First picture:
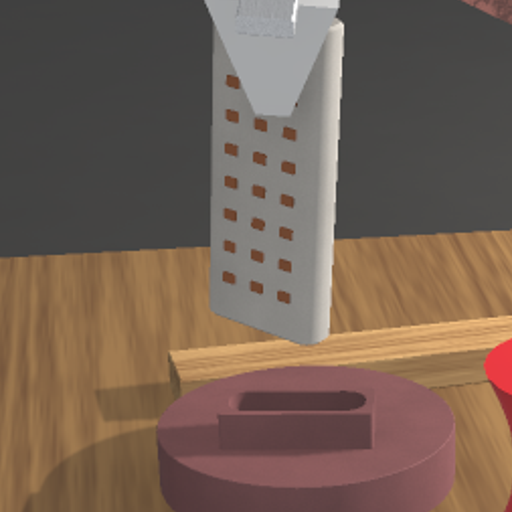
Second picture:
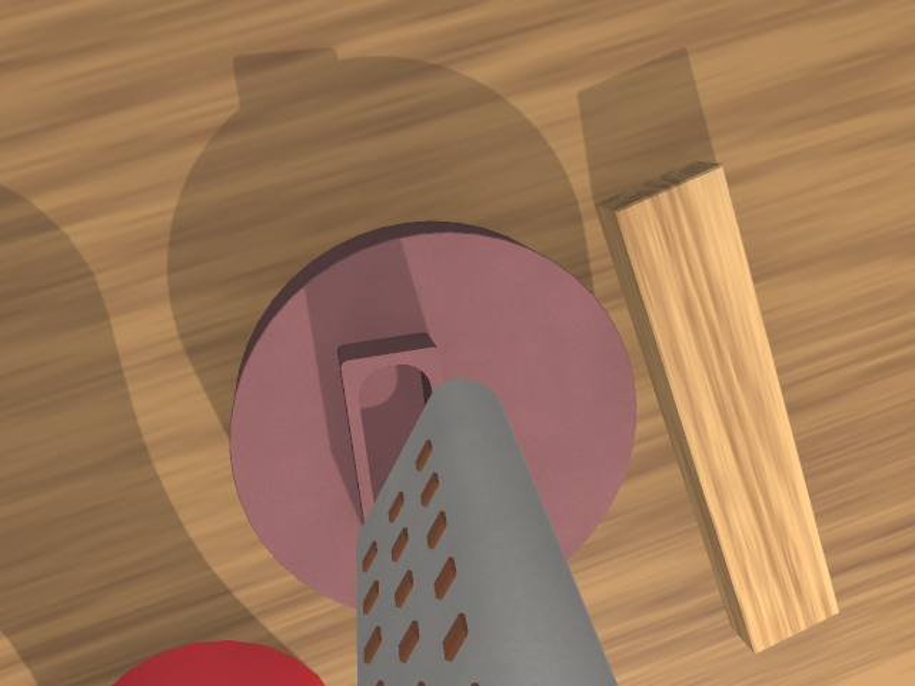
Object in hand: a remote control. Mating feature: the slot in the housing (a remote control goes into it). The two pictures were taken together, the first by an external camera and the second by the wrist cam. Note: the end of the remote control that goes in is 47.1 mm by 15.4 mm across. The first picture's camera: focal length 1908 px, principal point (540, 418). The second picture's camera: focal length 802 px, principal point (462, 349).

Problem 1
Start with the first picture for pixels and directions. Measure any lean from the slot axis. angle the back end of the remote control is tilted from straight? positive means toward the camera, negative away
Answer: +5°

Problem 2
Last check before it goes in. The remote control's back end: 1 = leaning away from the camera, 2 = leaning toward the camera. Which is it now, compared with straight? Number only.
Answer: 2

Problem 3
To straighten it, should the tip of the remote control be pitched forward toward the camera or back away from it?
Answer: The tip should be pitched forward toward the camera.

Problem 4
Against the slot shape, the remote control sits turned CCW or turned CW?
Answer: CW

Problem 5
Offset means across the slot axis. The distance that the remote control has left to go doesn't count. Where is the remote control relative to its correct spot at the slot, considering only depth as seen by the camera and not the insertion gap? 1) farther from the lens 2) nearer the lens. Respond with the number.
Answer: 1

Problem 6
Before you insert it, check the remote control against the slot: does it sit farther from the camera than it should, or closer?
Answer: Farther

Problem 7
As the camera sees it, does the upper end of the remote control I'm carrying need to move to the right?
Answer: No

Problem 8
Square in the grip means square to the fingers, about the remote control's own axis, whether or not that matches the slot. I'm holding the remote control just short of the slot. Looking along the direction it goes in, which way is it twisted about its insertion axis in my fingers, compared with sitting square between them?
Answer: Clockwise

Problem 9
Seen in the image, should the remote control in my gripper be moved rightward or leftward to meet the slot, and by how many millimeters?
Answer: Rightward, 9.1 mm

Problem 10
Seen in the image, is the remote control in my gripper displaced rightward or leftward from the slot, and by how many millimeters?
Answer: Leftward, 9.1 mm
